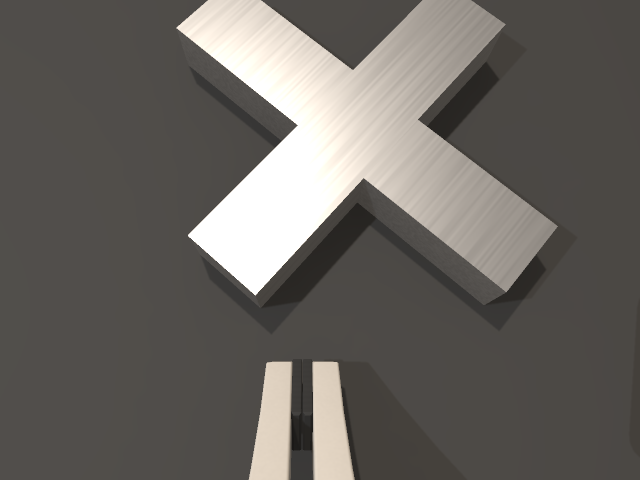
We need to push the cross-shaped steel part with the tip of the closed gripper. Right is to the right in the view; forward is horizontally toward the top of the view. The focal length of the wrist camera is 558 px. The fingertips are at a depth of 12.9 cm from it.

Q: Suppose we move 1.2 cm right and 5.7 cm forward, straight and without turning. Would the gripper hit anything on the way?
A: Yes.

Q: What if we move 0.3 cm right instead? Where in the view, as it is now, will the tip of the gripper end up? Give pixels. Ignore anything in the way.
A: [314, 376]
